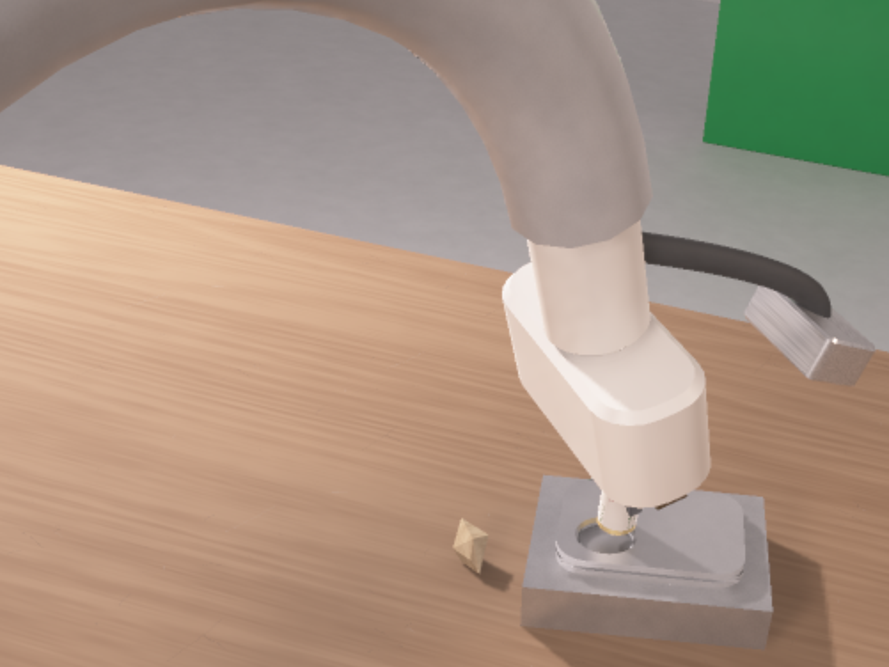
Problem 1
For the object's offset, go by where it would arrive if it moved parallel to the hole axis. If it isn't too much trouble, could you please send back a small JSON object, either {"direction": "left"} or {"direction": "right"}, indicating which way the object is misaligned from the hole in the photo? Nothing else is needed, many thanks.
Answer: {"direction": "right"}
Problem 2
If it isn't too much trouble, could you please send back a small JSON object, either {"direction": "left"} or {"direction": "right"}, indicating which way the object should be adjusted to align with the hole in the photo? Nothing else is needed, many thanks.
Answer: {"direction": "left"}
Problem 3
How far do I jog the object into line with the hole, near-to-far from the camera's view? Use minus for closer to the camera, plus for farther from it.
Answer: -6.9 mm
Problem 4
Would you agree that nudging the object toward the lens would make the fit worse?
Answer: No
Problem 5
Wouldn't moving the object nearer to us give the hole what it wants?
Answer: Yes
